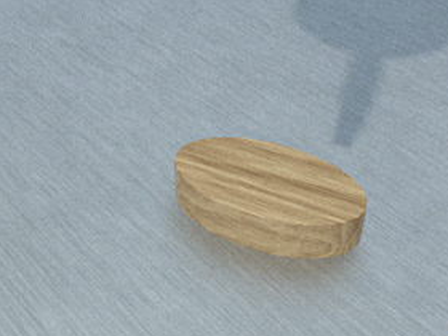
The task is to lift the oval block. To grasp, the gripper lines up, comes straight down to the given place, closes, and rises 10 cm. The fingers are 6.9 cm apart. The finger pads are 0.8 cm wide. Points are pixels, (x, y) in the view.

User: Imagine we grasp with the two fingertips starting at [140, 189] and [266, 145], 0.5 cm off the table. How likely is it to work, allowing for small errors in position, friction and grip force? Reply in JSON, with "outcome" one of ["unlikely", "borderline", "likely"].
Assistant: {"outcome": "unlikely"}
